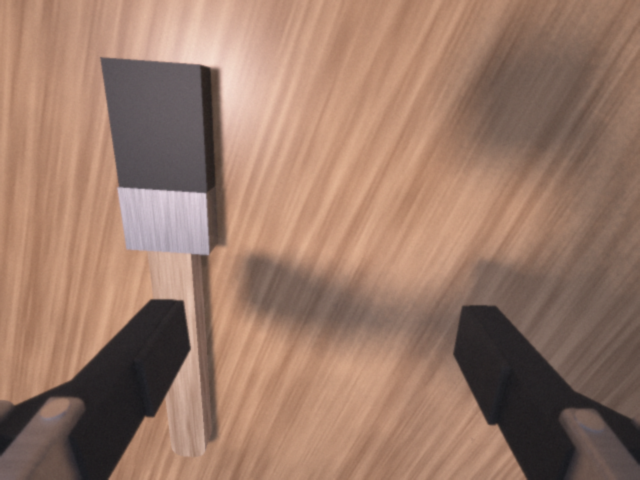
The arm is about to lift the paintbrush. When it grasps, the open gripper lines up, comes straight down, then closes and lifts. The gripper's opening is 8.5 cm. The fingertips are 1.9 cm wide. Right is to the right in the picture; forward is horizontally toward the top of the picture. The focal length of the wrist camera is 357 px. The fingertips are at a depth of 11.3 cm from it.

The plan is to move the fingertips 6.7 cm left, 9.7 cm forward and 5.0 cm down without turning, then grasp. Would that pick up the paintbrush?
No

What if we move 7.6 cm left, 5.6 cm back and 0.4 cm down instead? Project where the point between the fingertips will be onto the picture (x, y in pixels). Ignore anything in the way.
(126, 440)

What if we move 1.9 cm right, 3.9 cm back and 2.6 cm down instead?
(367, 368)

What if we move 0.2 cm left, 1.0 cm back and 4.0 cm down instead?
(317, 291)

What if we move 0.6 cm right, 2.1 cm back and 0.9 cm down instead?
(339, 361)
